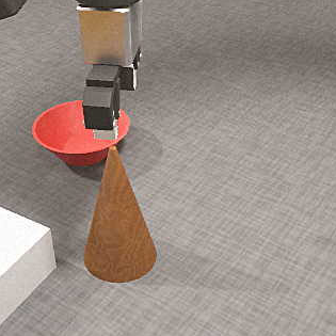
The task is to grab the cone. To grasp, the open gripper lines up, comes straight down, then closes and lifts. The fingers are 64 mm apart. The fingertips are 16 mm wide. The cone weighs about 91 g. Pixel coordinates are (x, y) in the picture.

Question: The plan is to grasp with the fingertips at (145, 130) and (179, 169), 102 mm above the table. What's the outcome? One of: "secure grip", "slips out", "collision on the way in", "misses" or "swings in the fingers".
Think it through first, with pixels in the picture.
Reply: Way in: clear.
Between the pads: nothing. They close 30 mm to the side of it.
Answer: misses
